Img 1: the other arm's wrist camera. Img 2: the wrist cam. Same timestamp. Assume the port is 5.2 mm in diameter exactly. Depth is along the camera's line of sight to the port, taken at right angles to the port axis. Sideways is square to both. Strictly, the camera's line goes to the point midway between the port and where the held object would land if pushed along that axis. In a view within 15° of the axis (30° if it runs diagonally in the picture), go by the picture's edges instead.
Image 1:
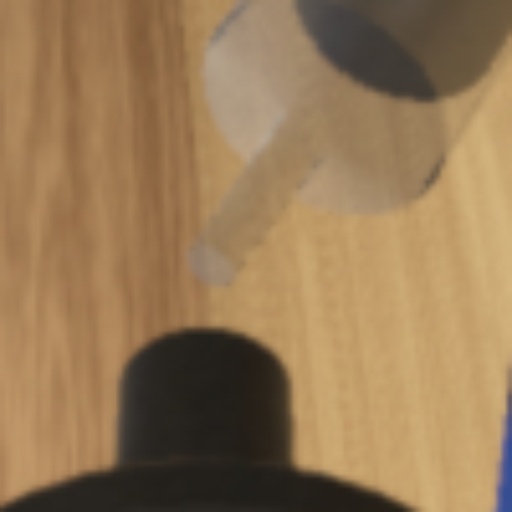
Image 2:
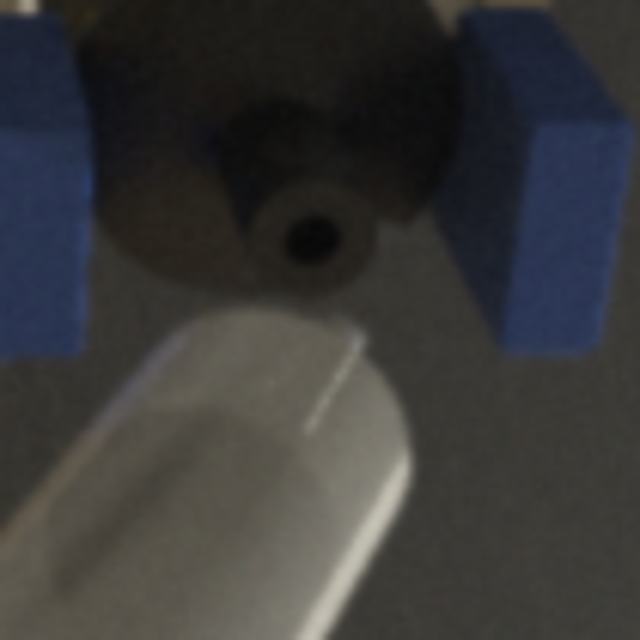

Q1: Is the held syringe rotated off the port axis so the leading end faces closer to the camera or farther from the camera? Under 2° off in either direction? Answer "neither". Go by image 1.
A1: Farther
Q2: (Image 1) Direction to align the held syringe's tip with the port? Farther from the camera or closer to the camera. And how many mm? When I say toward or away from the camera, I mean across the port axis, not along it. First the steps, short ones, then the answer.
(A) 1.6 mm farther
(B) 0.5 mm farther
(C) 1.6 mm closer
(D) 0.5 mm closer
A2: Image 1: leading end at (210, 266), port at (204, 392)
Image 2: leading end at (339, 335), port at (312, 240)
Let g be the gap along the axis, d the offset away from image 1's camera, and s the offset to the right in image 1
s ≈ 0.4 mm
In image 1 it looks 9.2 mm out along the axis: 0.69 g - 0.73 d = 9.2
In image 2 it looks 8.3 mm out along the axis: 0.48 g + 0.8 d - 0.36 s = 8.3
Solving: g = 15.0 mm, d = 1.6 mm
Answer: C
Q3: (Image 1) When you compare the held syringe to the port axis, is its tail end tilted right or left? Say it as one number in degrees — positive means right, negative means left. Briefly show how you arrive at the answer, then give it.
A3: Leading end at (210, 266)
30 mm back along its center line: (366, 47)
If it were straight, that would be at (209, 43)
The difference has a component of 155.3 px right
At about 11.63 px/mm, that's 155.3 / 11.63 = 13.4 mm
Its tail end leans asin(13.4 / 30) = 27° that way, so its leading end points left
Answer: 27
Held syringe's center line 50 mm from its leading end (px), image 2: (138, 622)
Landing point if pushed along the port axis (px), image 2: (306, 255)
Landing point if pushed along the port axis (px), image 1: (210, 409)
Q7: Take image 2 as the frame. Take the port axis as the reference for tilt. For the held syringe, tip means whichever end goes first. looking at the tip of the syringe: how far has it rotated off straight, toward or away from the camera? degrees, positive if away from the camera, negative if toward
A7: +15°
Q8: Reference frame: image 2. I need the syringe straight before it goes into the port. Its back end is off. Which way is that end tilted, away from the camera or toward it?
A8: Toward the camera.
